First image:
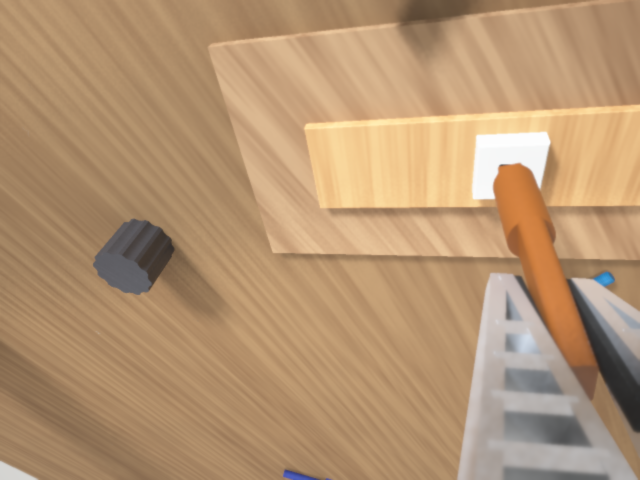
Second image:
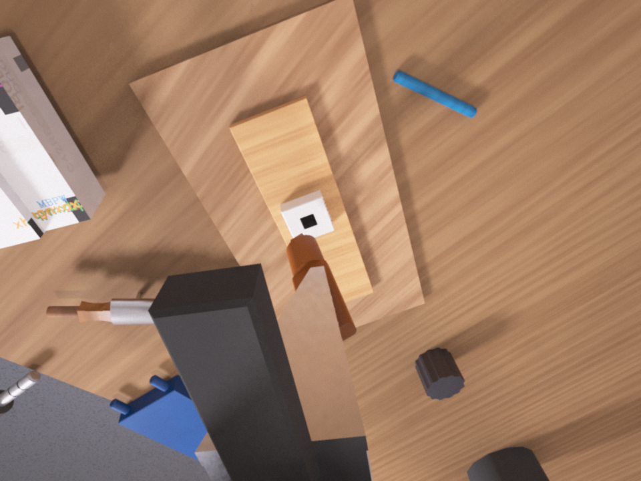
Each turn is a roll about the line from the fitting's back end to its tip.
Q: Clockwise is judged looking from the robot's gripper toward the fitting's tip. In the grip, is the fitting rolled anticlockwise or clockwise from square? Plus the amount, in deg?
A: anticlockwise, 20°

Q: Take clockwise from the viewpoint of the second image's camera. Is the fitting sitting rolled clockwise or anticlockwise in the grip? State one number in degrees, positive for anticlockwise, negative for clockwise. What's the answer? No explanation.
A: 20

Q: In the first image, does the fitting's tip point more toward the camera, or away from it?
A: away
